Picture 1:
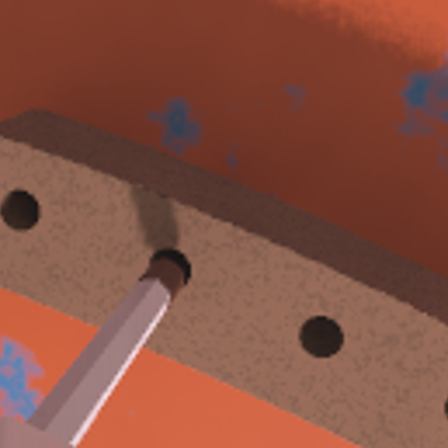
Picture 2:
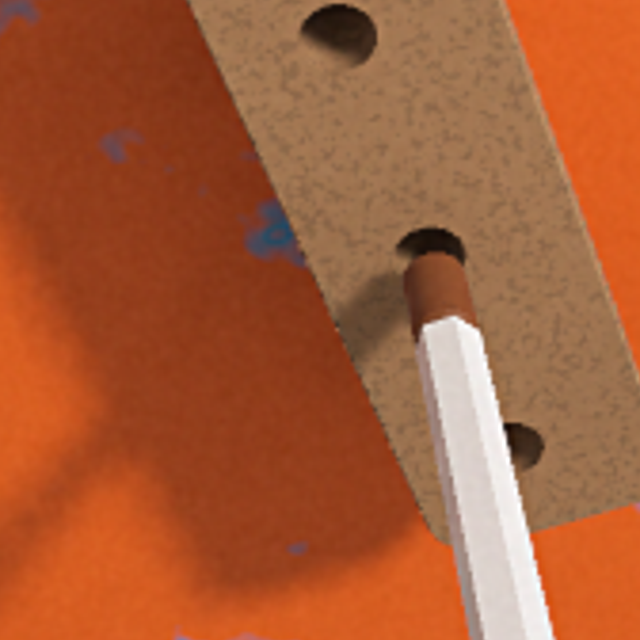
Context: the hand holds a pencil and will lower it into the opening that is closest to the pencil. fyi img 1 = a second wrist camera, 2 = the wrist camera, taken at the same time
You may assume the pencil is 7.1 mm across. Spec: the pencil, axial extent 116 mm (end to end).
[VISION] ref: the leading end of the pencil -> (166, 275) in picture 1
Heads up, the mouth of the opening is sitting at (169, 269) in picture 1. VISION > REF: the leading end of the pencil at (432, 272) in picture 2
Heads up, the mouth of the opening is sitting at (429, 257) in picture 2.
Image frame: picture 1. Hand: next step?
It's lined up and straight, so push it straight in.
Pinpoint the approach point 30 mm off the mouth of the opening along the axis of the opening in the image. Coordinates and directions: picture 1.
(127, 326)
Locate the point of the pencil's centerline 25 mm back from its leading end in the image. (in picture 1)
(131, 324)
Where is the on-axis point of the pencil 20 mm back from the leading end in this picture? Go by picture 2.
(459, 396)
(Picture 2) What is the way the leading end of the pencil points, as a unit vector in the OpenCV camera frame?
[-0.01, -0.45, 0.89]
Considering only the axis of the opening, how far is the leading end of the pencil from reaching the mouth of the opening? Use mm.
3.1 mm
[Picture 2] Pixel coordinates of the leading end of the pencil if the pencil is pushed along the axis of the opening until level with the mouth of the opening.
(429, 255)
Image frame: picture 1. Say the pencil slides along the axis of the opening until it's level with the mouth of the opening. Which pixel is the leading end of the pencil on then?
(170, 270)
